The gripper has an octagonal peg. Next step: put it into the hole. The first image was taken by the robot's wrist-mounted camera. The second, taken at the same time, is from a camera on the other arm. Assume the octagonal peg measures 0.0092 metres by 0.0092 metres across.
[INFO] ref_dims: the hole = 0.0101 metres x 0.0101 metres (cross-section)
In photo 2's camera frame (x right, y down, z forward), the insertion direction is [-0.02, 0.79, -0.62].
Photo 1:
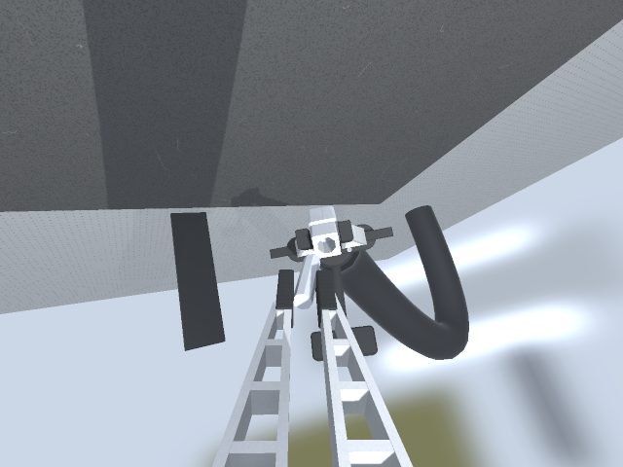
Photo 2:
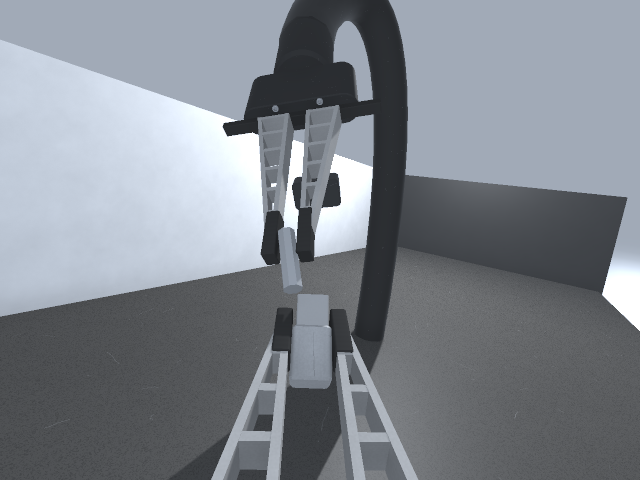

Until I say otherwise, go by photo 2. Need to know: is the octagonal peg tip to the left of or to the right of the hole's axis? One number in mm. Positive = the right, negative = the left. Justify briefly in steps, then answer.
Tip at [293, 289], hole at [312, 301]
Gap along the axis ≈ 2.6 mm
Pushed straight in, it lands at [292, 294]
Its miss has a component of 20.3 px to the left
Scale that way ≈ 2.03 px/mm
Offset = 20.3 / 2.03 = 10.0 mm
=> -10.0
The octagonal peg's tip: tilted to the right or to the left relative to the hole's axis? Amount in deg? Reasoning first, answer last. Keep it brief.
Tip at [293, 289]
30 mm back along its center line: [287, 239]
If it were straight, that would be at [296, 239]
The difference has a component of 9.6 px to the left
At about 1.83 px/mm, that's 9.6 / 1.83 = 5.2 mm
Its back end leans asin(5.2 / 30) = 10° that way, so its tip points to the right
=> right, 10 deg
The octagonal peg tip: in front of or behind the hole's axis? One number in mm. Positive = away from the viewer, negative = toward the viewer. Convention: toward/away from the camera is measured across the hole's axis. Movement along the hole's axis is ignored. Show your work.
Photo 2: tip at [293, 289], hole at [312, 301]
Photo 1: tip at [312, 260], hole at [326, 245]
Let g be the gap along the axis, d the offset away from photo 2's camera, and s the offset to the right in photo 2
s ≈ -10.0 mm
In photo 2 it looks 5.2 mm out along the axis: 0.91 g - 0.42 d - 0.01 s = 5.2
In photo 1 it looks 7.3 mm out along the axis: 0.49 g - 0.87 d - 0.03 s = 7.3
Solving: g = 2.6 mm, d = -6.6 mm
=> -6.6
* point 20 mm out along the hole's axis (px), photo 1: [329, 264]
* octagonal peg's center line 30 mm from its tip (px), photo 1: [304, 294]
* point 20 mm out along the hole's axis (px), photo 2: [313, 266]
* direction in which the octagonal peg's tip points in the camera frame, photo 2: [0.15, 0.78, -0.60]
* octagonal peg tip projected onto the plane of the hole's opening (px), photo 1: [311, 258]
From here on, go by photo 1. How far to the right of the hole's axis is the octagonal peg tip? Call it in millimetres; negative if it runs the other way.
-9.4
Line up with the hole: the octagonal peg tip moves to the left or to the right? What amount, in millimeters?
right, 9.4 mm
